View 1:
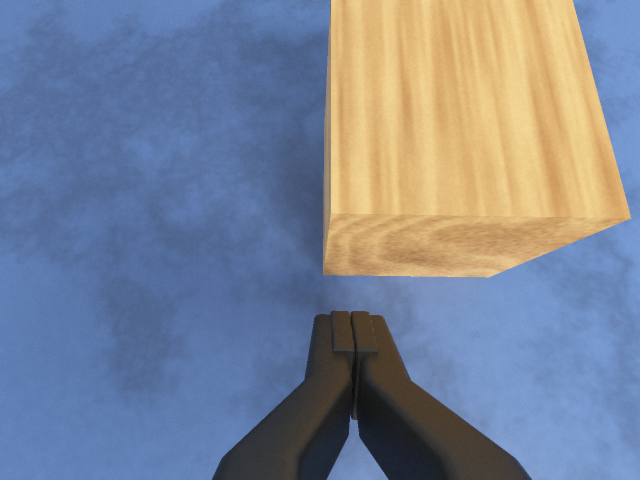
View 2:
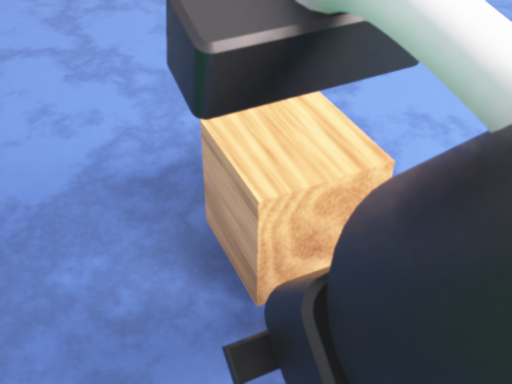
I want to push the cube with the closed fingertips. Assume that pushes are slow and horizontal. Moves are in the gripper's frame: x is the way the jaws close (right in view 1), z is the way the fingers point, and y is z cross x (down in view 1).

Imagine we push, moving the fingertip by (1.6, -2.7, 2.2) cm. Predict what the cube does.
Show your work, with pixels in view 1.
The push goes from (347, 343) to (395, 231).
In view 1, it goes mostly up.
The center of mass is at (424, 159). Projected to the push's height, it's at (416, 173).
The push's line passes through the center of mass.
Pushing up, through the center of mass, slides it with almost no turn.
Answer: It slides along with almost no turn.

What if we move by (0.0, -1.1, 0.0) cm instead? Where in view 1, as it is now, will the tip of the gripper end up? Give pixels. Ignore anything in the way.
(349, 310)

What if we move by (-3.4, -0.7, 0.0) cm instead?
(230, 323)
